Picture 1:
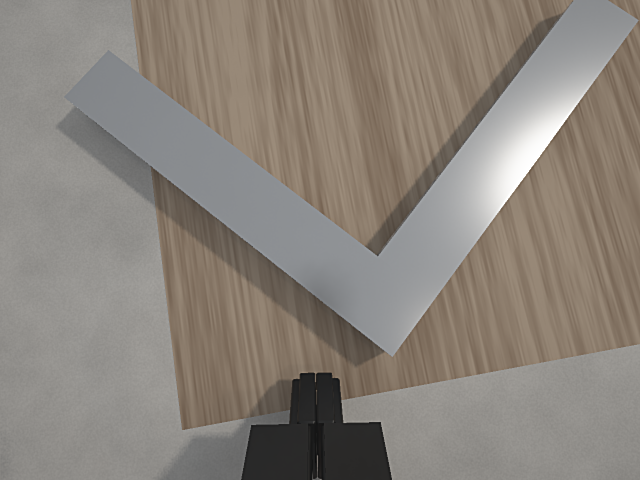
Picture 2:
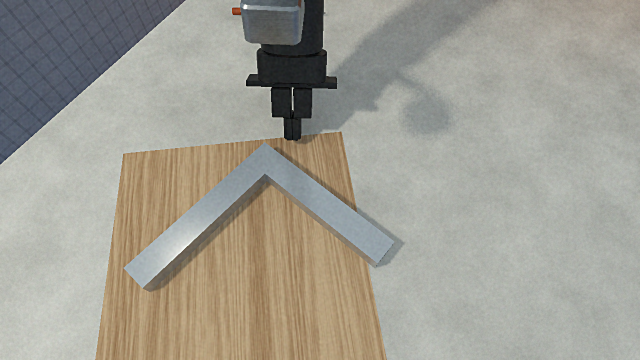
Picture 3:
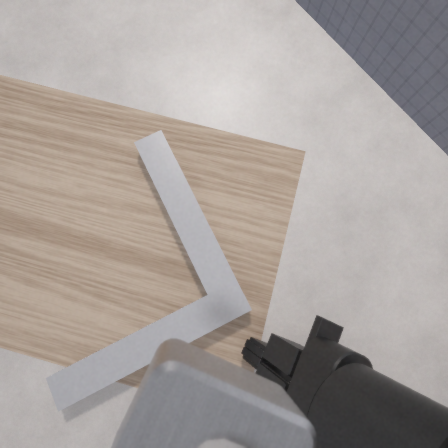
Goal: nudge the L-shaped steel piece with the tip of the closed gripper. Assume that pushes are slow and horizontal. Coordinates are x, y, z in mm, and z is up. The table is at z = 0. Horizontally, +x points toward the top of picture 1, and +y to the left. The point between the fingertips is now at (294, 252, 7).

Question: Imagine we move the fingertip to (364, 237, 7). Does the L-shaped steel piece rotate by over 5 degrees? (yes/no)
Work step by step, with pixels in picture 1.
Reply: The push goes from (316, 398) to (355, 216).
In picture 1, it goes mostly up.
The center of mass is at (369, 171).
The push's line passes through the center of mass.
Pushing up, through the center of mass, slides it with almost no turn.
Answer: no

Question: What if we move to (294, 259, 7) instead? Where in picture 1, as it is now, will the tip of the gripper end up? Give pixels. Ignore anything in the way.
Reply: (299, 398)
